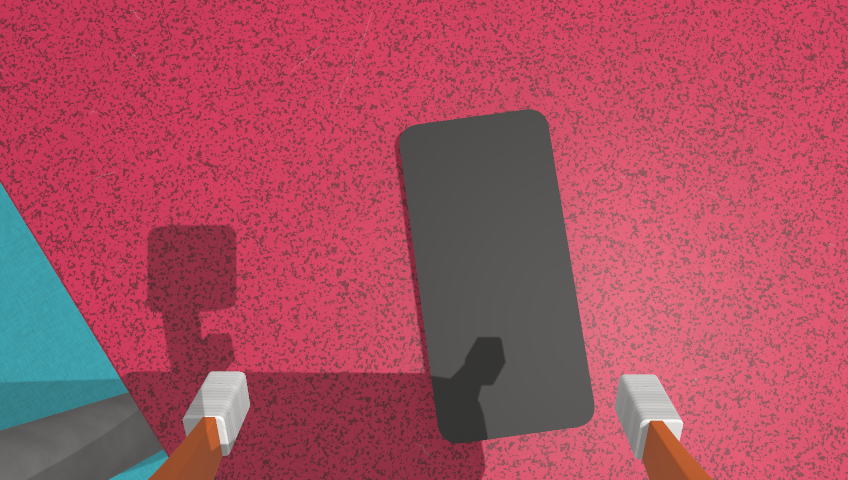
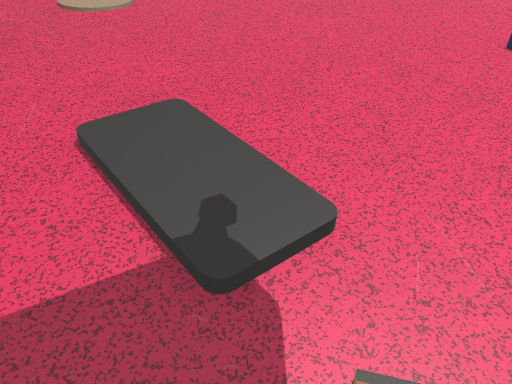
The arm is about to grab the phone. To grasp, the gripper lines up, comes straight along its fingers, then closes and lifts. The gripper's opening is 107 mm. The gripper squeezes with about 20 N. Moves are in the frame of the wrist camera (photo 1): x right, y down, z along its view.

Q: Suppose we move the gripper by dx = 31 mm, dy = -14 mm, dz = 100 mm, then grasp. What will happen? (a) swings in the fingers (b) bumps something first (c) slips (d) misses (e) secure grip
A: e

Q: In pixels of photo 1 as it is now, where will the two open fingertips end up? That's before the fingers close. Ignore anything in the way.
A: (379, 303) and (610, 304)
